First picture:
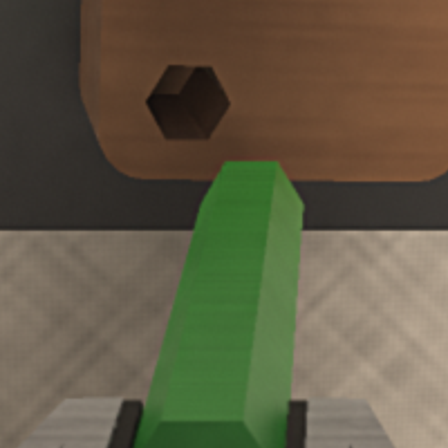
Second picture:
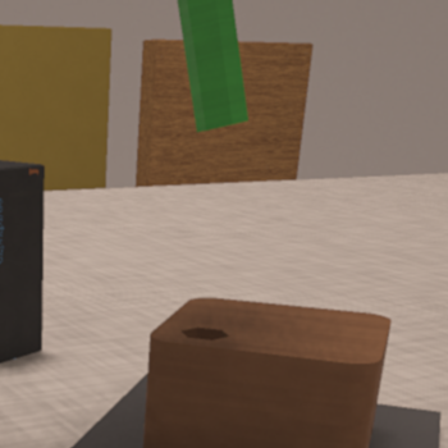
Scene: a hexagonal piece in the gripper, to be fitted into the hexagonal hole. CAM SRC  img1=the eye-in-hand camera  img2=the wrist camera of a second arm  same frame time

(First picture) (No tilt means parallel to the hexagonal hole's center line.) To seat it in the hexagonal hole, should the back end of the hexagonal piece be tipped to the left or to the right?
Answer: right
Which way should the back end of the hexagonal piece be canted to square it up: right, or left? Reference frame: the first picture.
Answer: It should be canted right.
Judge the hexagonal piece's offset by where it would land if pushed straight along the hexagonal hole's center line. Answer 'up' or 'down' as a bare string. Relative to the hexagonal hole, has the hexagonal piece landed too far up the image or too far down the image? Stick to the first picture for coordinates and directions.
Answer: down
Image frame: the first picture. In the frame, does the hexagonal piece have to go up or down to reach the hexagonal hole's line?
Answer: It has to go up in the frame.
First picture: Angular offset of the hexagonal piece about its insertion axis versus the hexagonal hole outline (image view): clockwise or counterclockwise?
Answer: counterclockwise
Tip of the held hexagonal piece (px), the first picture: (252, 204)
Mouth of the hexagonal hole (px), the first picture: (188, 103)
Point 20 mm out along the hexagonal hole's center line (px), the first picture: (211, 137)
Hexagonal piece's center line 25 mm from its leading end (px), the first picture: (239, 277)
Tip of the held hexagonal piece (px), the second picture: (222, 126)
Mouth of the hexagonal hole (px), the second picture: (204, 333)
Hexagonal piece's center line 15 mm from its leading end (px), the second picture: (212, 54)
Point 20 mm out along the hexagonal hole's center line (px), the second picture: (212, 251)
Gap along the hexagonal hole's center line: 48 mm
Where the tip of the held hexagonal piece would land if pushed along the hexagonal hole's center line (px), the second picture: (204, 334)
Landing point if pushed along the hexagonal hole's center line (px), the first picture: (188, 108)
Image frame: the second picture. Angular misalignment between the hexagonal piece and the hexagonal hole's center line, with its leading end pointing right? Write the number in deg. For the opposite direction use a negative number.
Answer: +14
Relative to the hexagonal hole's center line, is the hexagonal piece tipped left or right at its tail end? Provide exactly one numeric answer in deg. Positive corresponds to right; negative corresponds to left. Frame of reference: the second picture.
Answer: -14
